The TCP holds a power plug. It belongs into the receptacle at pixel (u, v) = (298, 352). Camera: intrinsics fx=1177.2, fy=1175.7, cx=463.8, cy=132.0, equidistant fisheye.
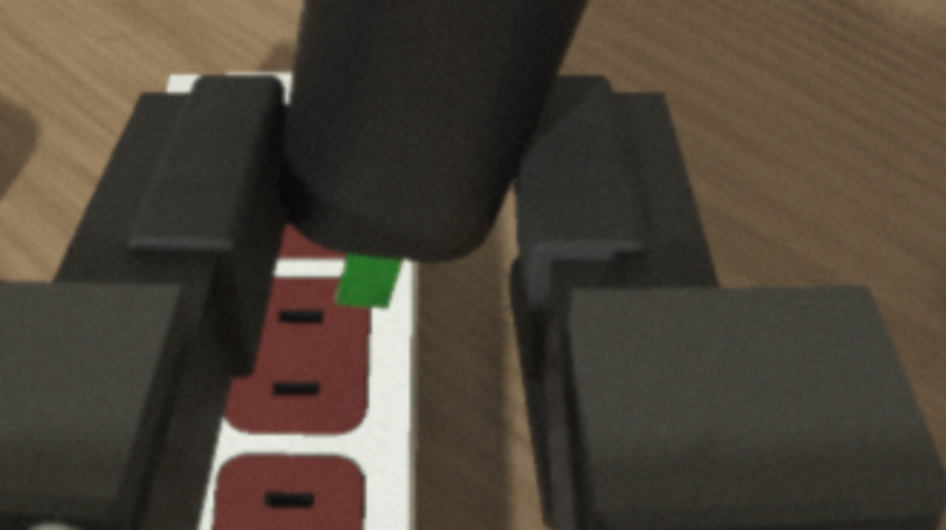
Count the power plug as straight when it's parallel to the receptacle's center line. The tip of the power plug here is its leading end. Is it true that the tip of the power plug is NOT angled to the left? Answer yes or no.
no
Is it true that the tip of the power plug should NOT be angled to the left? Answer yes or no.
yes
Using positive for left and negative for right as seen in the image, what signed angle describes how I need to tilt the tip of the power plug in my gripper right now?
-11°
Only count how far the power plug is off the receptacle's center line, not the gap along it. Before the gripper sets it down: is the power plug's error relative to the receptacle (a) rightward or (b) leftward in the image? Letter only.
a
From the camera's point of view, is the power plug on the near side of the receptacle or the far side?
The near side.
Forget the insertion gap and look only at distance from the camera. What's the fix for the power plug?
Move it away from the camera.
